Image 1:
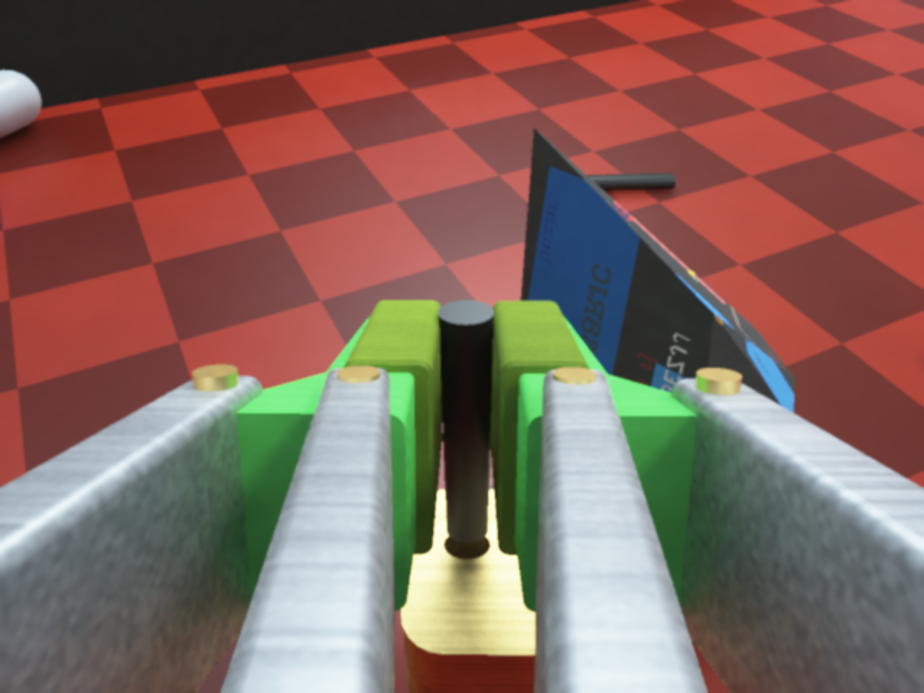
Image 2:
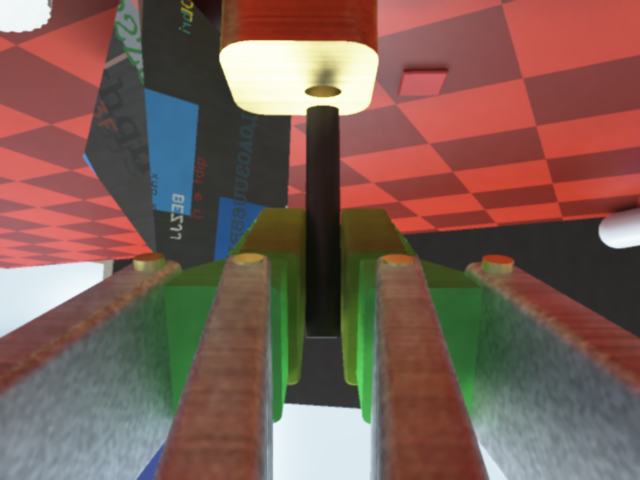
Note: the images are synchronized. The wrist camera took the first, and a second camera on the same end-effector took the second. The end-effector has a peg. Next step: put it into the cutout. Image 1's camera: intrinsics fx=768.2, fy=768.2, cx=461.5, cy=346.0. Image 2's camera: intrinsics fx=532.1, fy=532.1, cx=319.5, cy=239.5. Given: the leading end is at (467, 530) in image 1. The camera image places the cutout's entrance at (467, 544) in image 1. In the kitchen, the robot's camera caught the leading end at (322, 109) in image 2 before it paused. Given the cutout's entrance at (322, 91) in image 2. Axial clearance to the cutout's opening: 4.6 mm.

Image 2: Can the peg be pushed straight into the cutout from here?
Yes. It's lined up and straight, so slide it straight in.
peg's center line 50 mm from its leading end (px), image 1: (466, 335)
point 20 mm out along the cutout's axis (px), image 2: (322, 170)
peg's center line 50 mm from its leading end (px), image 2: (323, 316)
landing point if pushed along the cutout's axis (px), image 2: (322, 92)
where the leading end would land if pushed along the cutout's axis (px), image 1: (467, 543)
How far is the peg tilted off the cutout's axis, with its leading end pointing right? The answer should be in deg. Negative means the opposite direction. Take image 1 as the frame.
+0.5
